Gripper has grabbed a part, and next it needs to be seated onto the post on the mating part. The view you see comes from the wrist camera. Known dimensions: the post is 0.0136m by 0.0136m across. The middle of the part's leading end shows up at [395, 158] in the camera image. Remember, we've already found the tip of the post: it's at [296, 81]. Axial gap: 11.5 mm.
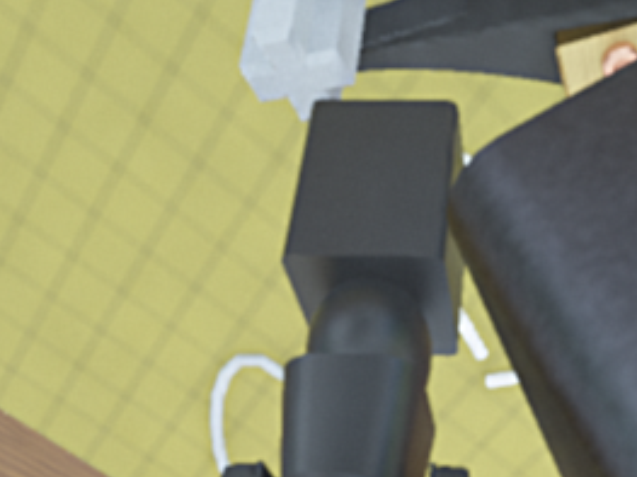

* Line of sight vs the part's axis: 42°
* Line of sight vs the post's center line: 43°
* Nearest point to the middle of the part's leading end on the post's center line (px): [284, 148]
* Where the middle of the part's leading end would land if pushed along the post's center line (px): [403, 92]

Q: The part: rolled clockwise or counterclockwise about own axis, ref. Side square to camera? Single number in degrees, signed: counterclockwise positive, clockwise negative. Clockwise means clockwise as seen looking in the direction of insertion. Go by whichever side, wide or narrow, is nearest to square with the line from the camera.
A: 15

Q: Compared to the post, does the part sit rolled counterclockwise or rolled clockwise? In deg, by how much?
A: 12° clockwise

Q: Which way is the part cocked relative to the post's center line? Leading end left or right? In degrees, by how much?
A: 1° right

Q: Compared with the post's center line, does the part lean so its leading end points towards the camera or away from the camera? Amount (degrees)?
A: 3° away

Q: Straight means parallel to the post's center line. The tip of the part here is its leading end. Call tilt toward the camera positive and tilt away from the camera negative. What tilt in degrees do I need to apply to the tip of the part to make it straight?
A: +3°
